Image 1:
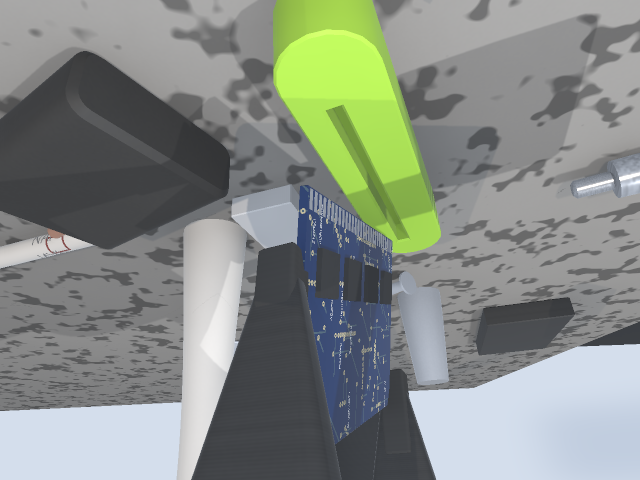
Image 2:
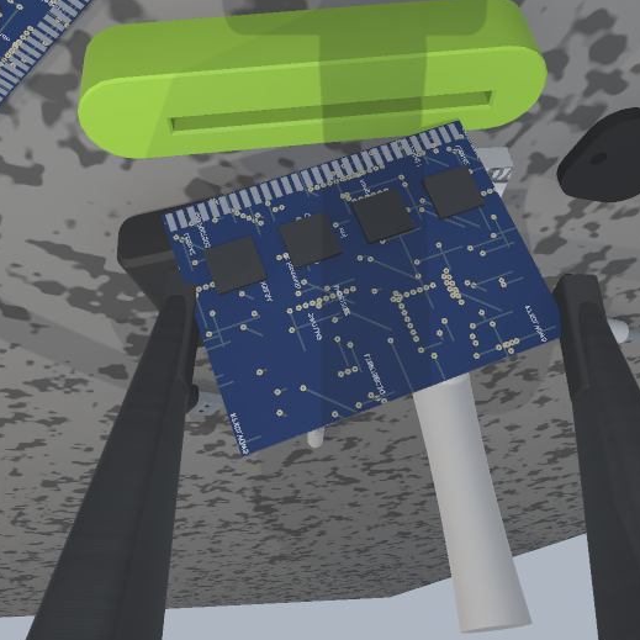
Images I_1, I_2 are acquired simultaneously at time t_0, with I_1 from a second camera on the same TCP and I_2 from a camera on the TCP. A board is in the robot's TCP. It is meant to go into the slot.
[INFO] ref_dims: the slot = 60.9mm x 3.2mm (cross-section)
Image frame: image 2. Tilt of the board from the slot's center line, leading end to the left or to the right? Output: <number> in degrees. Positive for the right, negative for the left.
-13

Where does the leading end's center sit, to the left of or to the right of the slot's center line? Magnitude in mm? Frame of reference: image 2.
Left, 5 mm

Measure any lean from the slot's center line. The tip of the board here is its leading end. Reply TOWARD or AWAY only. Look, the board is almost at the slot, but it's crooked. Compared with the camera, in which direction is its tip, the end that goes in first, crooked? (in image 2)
TOWARD

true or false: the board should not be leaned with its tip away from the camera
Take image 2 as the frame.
false

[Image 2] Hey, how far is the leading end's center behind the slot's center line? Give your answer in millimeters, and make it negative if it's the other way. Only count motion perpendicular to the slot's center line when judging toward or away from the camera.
+4

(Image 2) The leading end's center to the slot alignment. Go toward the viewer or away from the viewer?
Toward

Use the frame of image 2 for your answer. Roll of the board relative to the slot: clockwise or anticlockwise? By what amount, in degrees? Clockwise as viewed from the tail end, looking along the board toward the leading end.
Anticlockwise, 1°
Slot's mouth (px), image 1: (376, 190)
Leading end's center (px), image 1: (358, 220)
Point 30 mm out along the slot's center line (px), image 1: (392, 308)
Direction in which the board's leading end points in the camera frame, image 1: [0.05, -0.99, 0.15]
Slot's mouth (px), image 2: (333, 113)
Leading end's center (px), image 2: (314, 167)
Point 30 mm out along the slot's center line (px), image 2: (355, 238)
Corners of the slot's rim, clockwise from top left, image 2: (170, 120), (493, 92), (489, 106), (173, 133)
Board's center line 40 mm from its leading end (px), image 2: (398, 362)
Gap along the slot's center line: 9 mm
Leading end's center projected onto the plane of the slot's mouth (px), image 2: (309, 132)
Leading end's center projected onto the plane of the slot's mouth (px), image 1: (354, 185)

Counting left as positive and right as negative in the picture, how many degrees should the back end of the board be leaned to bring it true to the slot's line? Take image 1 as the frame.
-8°

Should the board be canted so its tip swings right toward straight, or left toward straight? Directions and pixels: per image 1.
Left
